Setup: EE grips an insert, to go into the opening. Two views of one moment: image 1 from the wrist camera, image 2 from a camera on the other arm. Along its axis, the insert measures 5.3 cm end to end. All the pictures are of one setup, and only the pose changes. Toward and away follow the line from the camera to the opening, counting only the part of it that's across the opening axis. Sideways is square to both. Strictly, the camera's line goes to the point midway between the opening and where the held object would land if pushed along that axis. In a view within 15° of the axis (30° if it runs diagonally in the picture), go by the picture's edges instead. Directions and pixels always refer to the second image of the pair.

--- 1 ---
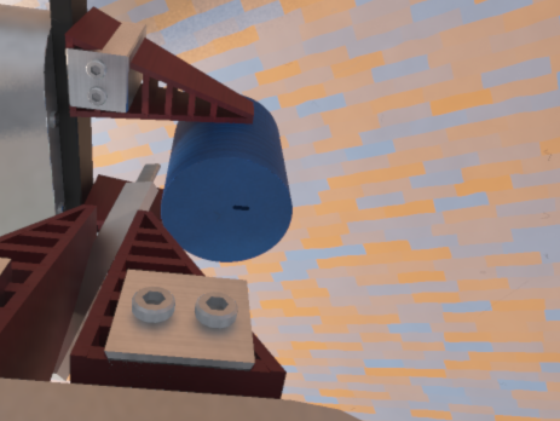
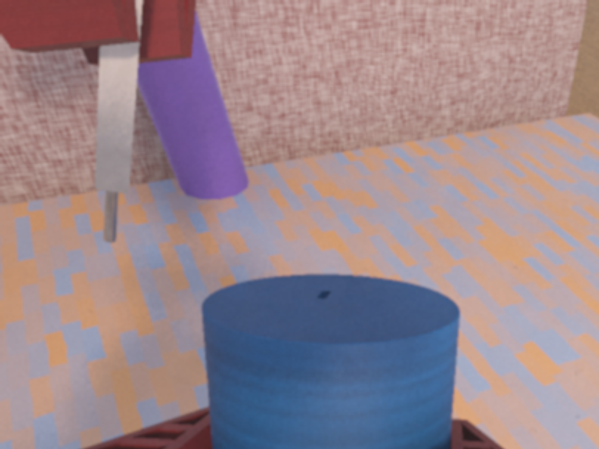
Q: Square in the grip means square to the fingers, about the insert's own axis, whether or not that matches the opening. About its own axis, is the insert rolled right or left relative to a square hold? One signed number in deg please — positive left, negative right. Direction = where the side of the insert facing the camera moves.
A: -27
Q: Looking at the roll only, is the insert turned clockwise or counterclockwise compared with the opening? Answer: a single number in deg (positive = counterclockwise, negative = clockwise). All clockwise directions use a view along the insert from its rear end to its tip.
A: +25
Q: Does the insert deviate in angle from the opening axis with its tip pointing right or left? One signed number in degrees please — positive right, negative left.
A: -11
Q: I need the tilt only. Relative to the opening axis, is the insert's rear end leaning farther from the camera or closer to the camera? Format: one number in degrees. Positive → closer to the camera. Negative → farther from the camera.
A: +19
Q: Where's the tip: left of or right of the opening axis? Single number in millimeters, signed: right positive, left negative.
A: -26.7

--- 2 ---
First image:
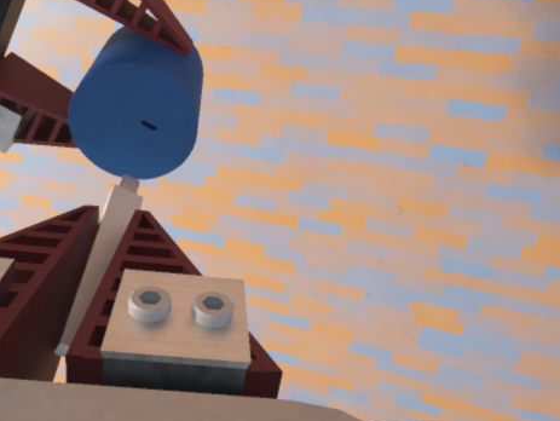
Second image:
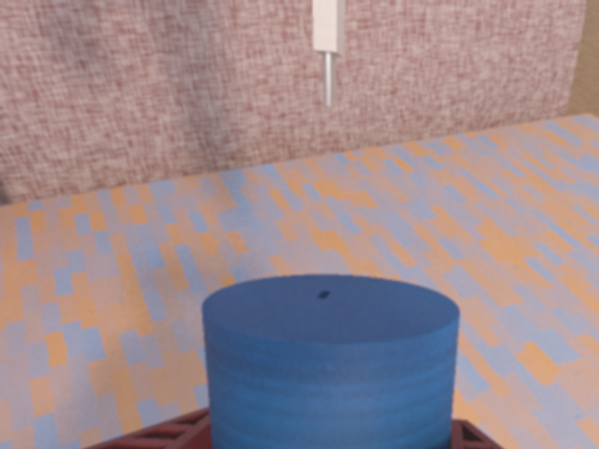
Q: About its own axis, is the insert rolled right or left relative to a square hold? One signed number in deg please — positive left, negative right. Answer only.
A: +24
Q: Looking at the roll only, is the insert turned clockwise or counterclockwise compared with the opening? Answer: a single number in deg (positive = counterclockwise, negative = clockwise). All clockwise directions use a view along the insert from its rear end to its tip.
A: +1
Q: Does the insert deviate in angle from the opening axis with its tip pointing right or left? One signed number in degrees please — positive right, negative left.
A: 0
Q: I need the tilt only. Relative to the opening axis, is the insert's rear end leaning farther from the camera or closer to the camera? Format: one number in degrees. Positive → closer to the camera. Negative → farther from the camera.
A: 0
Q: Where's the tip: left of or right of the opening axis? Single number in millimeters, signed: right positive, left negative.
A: +1.0

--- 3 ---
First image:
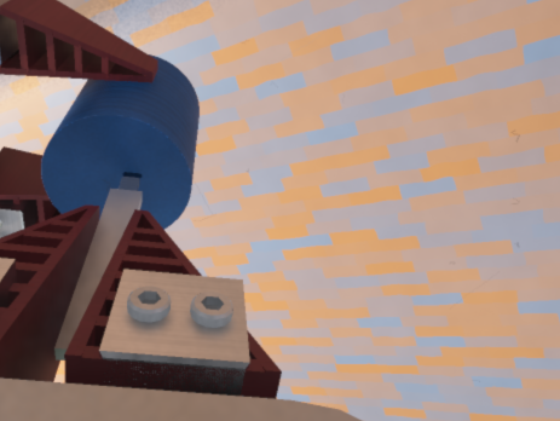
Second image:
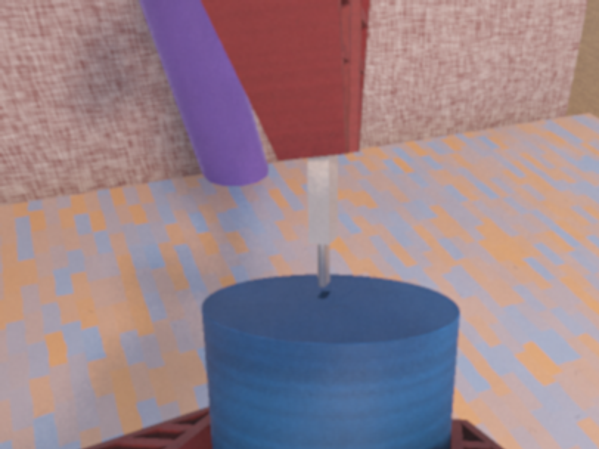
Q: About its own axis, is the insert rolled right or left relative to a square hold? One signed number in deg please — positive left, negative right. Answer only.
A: 0
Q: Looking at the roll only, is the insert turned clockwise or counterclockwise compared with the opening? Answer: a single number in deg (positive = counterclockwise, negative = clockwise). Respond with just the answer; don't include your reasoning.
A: 0
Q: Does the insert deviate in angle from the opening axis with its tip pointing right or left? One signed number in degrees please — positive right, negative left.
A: 0
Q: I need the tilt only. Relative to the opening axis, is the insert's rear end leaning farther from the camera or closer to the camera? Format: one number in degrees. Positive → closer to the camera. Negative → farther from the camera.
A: 0
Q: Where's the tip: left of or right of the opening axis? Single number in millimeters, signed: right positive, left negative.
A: 0.0

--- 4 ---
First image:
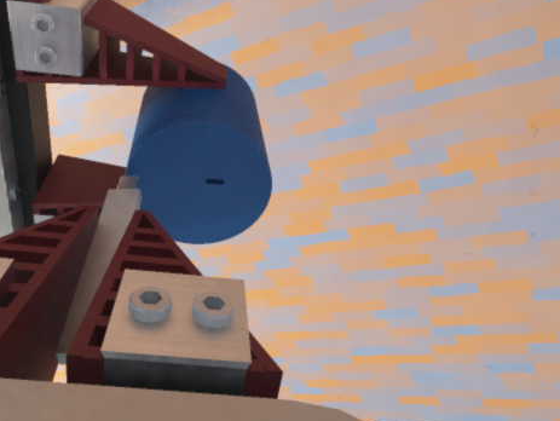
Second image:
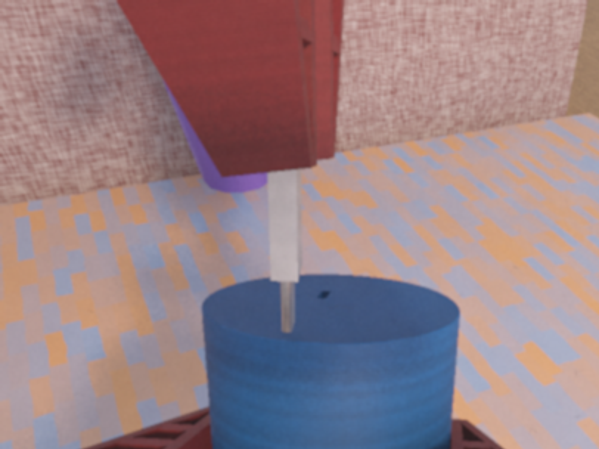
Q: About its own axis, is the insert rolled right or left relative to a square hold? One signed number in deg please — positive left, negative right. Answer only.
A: -9
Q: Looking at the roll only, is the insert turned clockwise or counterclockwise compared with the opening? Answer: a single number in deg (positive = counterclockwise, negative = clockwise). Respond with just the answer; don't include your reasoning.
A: +9
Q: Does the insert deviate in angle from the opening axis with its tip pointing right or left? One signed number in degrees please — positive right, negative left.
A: 0
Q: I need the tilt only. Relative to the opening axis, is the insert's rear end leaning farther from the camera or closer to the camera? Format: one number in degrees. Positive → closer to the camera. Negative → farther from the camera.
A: +2
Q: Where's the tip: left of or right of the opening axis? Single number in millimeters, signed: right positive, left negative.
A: -5.0

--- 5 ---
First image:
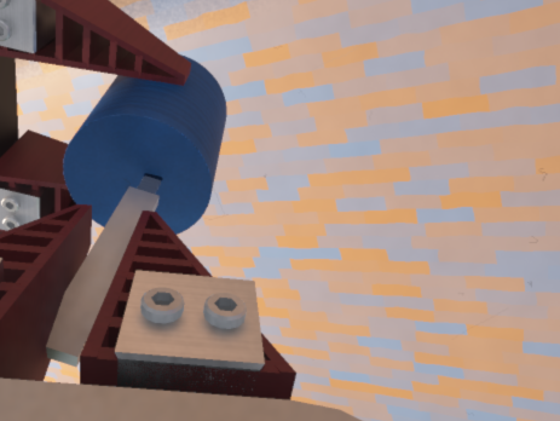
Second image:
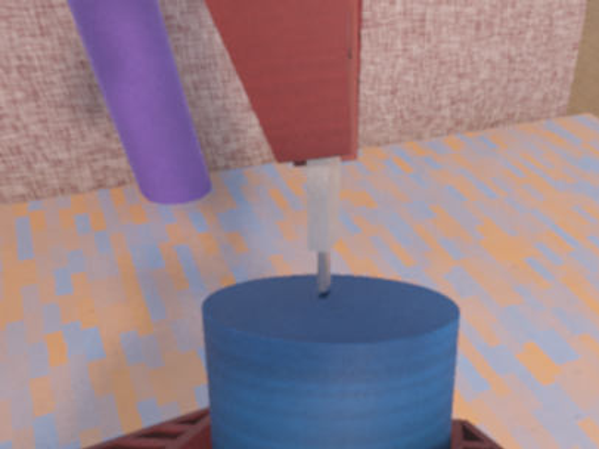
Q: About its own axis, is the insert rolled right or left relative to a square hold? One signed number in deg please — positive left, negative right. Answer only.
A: +7
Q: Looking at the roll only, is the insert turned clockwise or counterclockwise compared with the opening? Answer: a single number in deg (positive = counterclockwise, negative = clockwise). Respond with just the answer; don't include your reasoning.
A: -3
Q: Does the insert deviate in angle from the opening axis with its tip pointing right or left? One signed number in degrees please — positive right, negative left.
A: 0
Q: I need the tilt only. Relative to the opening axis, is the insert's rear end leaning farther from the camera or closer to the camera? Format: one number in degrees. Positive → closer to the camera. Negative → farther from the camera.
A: +5
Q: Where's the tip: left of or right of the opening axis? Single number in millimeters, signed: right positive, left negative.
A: 0.0
